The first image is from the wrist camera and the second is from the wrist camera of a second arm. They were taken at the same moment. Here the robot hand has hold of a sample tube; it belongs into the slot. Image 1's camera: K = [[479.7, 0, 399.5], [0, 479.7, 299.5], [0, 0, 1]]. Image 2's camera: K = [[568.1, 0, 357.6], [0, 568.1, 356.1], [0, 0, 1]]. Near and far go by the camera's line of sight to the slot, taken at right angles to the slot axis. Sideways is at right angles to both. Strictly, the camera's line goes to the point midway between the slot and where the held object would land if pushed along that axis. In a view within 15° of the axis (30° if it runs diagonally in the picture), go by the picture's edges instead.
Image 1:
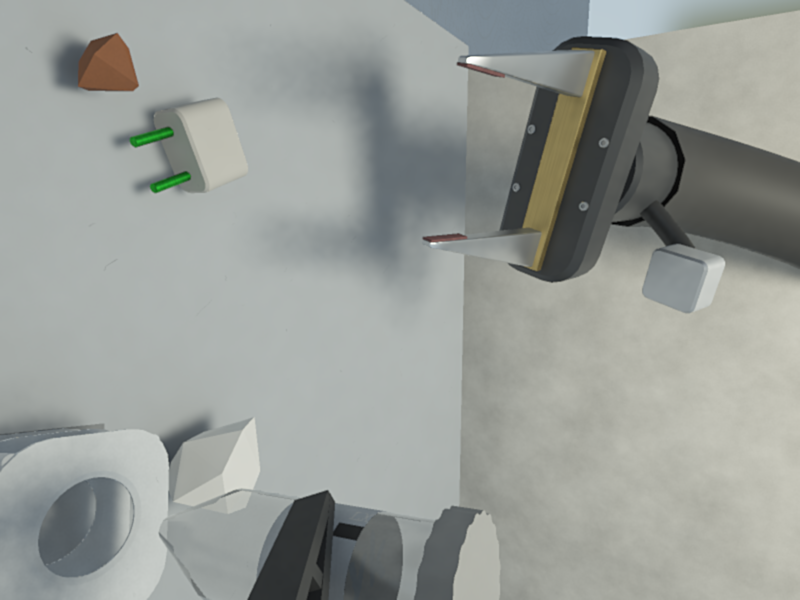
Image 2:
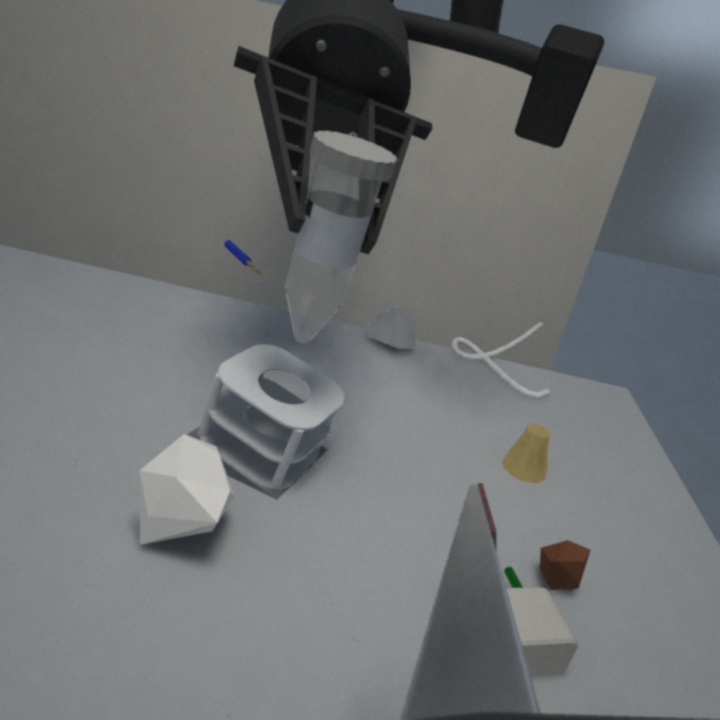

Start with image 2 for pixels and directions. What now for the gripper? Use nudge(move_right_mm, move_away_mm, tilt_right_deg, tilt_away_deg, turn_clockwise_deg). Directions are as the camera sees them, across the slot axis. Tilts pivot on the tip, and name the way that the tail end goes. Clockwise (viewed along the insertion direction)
nudge(0.7, 4.9, 5, 2, 0)
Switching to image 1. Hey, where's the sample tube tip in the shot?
(169, 528)
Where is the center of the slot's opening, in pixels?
(91, 525)
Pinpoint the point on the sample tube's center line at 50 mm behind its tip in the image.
(305, 560)
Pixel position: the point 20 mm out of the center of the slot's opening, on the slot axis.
(129, 532)
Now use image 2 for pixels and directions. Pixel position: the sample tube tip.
(302, 339)
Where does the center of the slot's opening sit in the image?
(285, 384)
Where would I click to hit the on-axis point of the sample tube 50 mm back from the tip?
(327, 246)
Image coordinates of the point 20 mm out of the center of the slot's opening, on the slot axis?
(297, 354)
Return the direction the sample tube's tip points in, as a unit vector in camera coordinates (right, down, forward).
[-0.28, 0.81, 0.52]
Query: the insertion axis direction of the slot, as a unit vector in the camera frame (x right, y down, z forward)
[-0.36, 0.79, 0.49]
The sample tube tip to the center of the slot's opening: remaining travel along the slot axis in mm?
32.0 mm
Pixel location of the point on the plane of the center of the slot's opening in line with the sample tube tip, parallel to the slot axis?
(282, 389)
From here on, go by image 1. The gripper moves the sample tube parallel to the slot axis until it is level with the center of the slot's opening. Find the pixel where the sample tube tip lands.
(107, 517)
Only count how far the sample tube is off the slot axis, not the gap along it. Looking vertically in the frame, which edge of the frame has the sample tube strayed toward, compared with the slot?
The top edge
